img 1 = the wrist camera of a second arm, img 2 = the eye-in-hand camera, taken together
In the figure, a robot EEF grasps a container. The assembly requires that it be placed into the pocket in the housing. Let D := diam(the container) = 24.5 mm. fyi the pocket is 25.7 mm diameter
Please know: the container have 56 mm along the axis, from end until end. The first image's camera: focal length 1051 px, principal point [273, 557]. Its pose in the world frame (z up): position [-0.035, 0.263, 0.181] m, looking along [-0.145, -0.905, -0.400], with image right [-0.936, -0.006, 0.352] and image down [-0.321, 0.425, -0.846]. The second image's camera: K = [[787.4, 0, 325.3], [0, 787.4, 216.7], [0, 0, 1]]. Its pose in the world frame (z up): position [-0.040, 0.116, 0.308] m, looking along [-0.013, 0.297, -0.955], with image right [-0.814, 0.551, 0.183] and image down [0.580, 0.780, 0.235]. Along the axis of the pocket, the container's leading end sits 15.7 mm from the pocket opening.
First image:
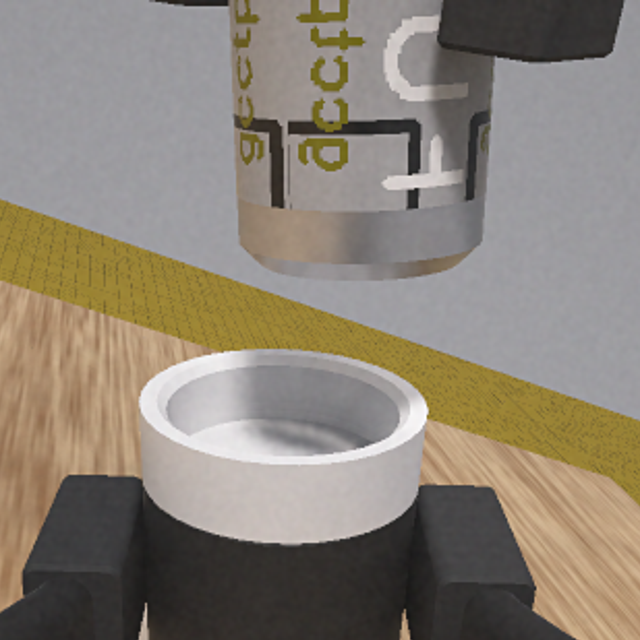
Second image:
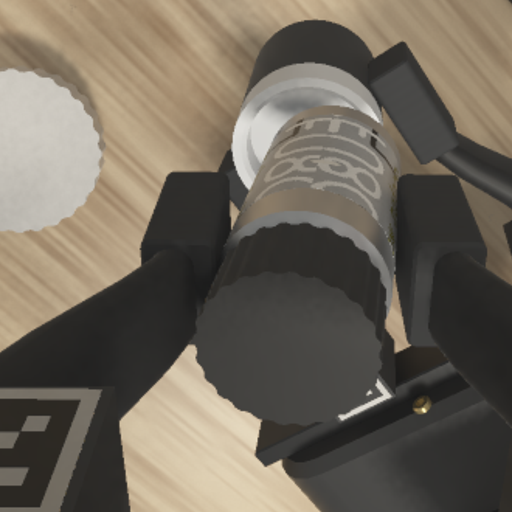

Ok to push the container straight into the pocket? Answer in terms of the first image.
No. Swing the container's tail end 4° right and 4° closer to the camera, pivoting on its leading end. Shift the container 7.1 mm left and 1.0 mm closer to the camera. Then slide it straight in.
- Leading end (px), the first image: [359, 258]
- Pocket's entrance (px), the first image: [283, 400]
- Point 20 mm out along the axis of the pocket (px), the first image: [291, 214]
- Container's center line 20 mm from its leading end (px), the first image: [362, 40]
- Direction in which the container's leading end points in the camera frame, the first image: [0.03, 0.89, 0.46]
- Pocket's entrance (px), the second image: [308, 151]
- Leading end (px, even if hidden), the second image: [334, 164]
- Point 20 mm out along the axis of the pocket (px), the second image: [303, 197]
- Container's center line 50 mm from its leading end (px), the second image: [294, 323]
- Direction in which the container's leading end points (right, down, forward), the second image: [0.11, -0.47, 0.88]
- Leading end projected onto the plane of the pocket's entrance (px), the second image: [336, 130]
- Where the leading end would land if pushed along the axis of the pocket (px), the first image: [348, 400]
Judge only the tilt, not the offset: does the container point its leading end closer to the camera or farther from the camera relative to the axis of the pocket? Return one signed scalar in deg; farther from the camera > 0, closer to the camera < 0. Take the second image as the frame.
1
